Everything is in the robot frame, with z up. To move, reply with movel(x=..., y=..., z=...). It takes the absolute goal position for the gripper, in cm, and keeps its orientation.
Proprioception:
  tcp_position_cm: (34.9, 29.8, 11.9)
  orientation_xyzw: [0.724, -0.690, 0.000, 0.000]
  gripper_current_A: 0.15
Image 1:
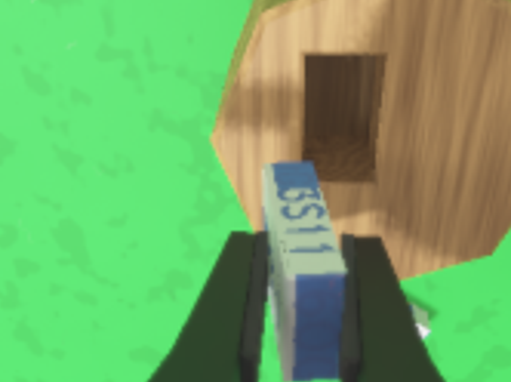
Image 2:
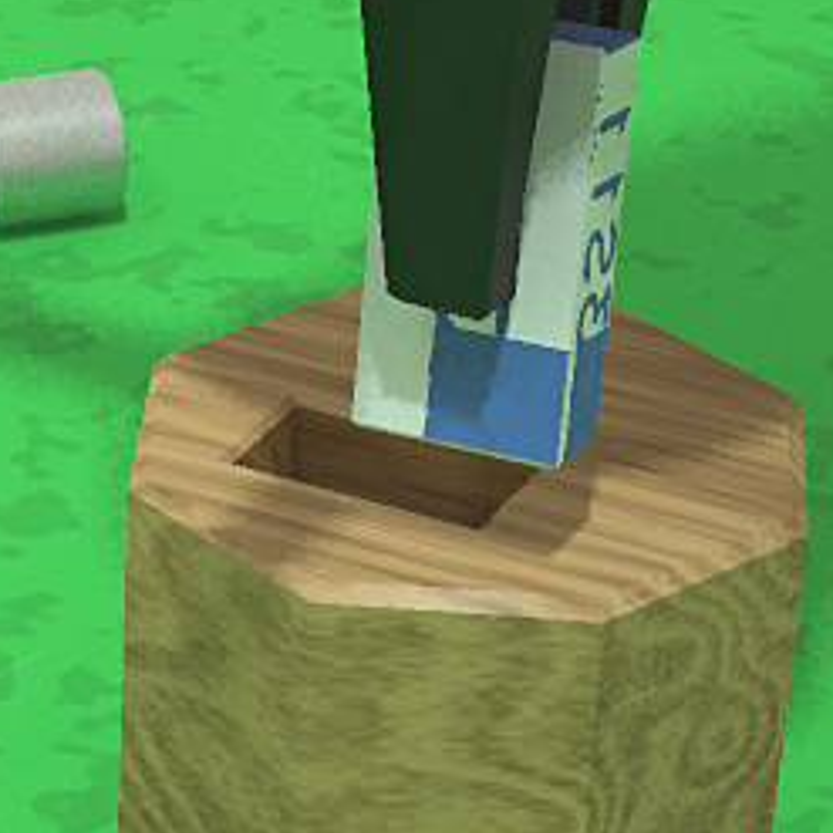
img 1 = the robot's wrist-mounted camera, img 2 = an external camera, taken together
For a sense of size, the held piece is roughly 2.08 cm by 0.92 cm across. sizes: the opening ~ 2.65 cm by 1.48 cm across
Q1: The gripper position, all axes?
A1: (34.9, 29.8, 11.9)

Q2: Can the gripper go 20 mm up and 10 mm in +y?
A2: movel(x=34.9, y=30.8, z=13.9)

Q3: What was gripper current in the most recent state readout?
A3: 0.15 A
